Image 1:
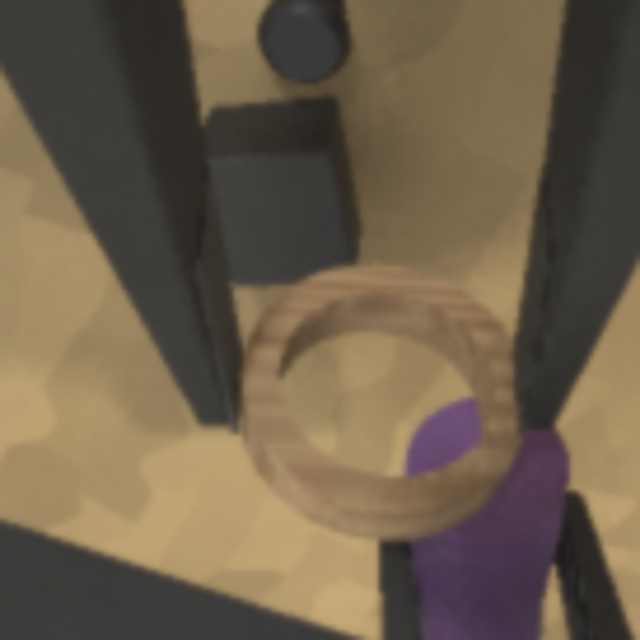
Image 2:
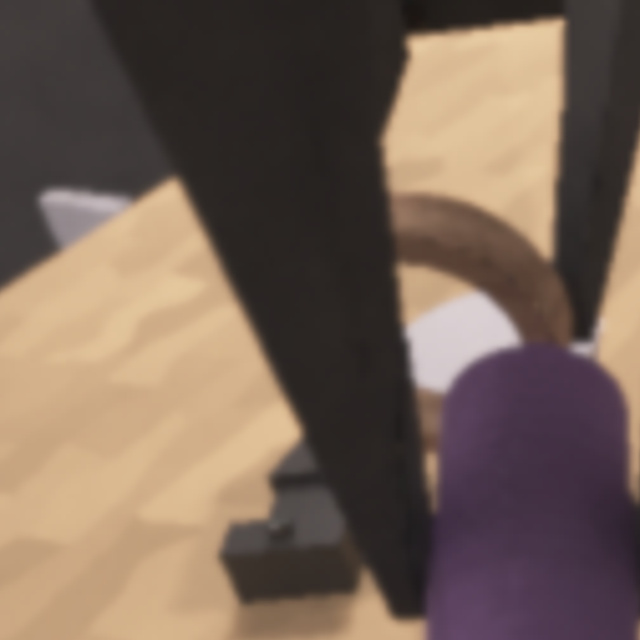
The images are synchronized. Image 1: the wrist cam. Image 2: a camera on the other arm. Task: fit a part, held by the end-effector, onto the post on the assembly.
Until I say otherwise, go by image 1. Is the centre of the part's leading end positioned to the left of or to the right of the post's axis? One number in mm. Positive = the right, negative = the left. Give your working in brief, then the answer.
Leading end at [378, 417], post at [487, 465]
Gap along the axis ≈ 13.8 mm
Pushed straight on, it lands at [382, 470]
Its miss has a component of 104.5 px to the left
Scale that way ≈ 7.18 px/mm
Offset = 104.5 / 7.18 = 14.6 mm
Answer: -14.6
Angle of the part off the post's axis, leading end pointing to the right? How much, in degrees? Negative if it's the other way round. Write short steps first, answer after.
Leading end at [378, 417]
10 mm back along its center line: [390, 373]
If it were straight, that would be at [374, 372]
The difference has a component of 15.6 px to the right
At about 8.21 px/mm, that's 15.6 / 8.21 = 1.9 mm
Its tail end leans asin(1.9 / 10) = 11° that way, so its leading end points to the left
Answer: -11
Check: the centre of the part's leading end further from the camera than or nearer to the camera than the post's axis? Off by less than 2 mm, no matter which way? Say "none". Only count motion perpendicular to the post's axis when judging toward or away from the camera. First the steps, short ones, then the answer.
Image 1: leading end at [378, 417], post at [487, 465]
Image 2: leading end at [423, 355], post at [535, 420]
Let g be the gap along the axis, d the offset away from image 1's camera, and s the offset to the right in image 1
s ≈ -14.5 mm
In image 1 it looks 5.2 mm out along the axis: 0.5 g + 0.86 d + 0.08 s = 5.2
In image 2 it looks 7.9 mm out along the axis: 0.67 g - 0.74 d + 0.12 s = 7.9
Solving: g = 13.7 mm, d = -0.6 mm
Answer: none
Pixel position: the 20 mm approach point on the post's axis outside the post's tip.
[493, 384]
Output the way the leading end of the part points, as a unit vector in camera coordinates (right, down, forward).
[-0.14, 0.46, 0.88]
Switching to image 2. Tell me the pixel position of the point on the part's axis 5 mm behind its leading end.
[432, 330]
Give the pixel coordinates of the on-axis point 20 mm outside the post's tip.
[536, 315]
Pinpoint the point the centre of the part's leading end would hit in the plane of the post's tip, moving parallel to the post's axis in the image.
[417, 428]
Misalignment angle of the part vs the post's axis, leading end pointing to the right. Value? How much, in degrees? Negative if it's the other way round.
-11
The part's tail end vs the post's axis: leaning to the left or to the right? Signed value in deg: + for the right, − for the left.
11
